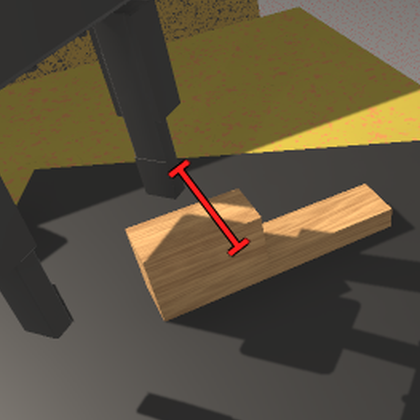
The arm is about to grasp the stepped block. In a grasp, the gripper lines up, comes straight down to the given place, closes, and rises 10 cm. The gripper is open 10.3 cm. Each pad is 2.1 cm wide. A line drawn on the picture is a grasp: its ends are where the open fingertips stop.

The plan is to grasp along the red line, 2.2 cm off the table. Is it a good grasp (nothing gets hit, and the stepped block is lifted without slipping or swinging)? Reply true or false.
false
